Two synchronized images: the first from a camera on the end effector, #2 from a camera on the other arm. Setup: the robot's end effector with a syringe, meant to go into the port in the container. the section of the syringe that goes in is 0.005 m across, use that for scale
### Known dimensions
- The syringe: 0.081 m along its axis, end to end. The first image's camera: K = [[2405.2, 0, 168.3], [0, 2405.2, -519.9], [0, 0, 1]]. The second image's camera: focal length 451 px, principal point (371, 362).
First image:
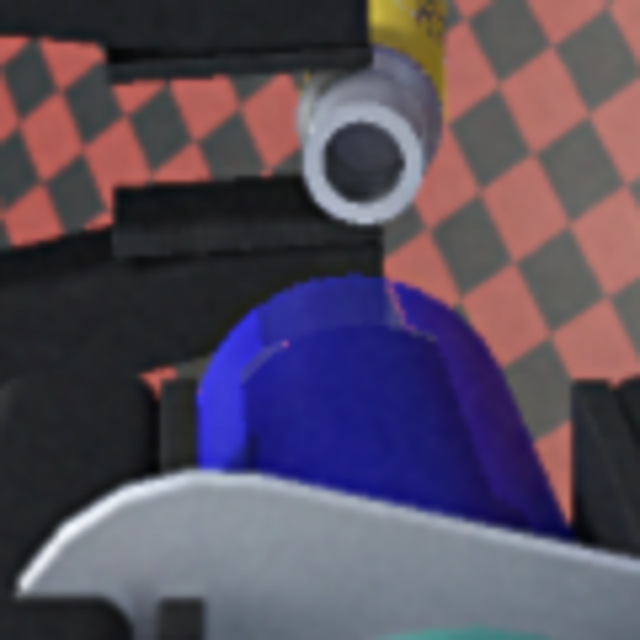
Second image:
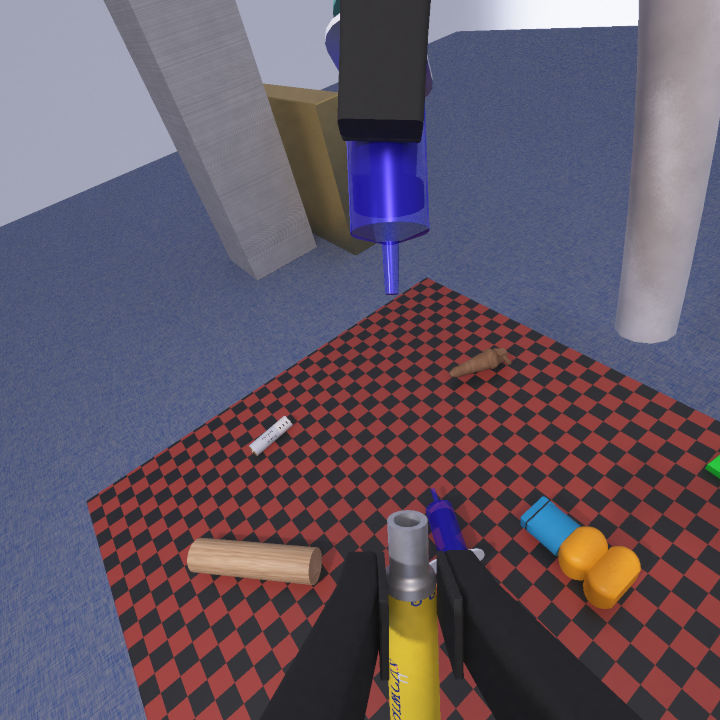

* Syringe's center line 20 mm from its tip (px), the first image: (357, 452)
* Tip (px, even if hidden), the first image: (336, 357)
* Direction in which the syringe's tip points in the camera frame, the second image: [0.04, 1.00, 0.04]
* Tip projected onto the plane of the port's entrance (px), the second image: (401, 519)
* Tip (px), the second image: (392, 294)
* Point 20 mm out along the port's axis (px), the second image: (404, 458)
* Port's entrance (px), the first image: (362, 162)
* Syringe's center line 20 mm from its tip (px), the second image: (389, 224)
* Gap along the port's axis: 70 mm

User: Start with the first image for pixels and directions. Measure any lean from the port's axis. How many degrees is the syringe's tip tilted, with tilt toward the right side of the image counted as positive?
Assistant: -7.0°

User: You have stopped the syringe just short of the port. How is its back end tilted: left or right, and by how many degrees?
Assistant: Right, 7.0°

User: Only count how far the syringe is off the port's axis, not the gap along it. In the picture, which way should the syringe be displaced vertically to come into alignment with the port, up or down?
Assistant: Down
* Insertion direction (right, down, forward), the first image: [0.12, 0.04, 0.99]
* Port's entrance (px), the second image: (407, 519)
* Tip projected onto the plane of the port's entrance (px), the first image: (368, 146)
